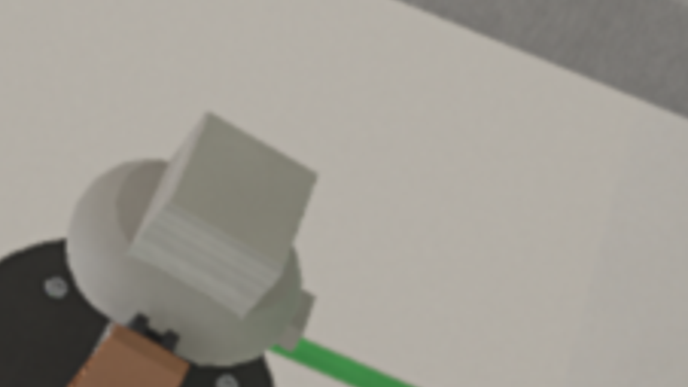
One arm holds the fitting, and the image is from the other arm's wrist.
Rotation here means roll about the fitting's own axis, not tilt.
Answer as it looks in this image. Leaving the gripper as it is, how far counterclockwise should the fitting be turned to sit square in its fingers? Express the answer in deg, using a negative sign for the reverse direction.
-4
